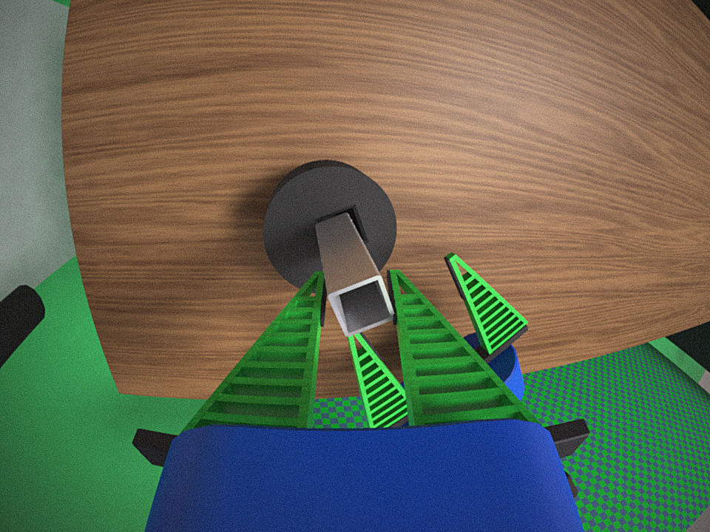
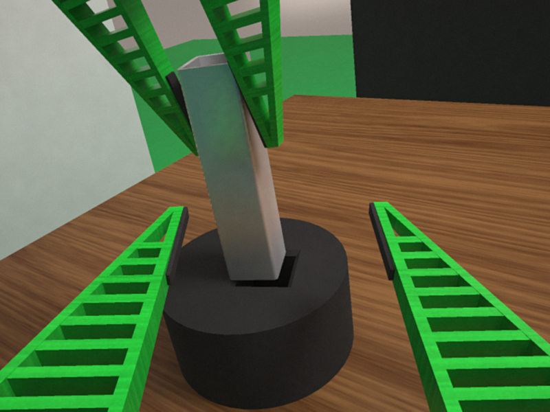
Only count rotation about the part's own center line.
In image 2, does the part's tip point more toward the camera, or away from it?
Away

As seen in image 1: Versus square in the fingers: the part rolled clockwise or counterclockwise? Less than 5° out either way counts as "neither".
Counterclockwise

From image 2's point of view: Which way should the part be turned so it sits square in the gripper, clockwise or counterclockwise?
Clockwise

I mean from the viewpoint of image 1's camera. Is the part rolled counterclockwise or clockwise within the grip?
Counterclockwise
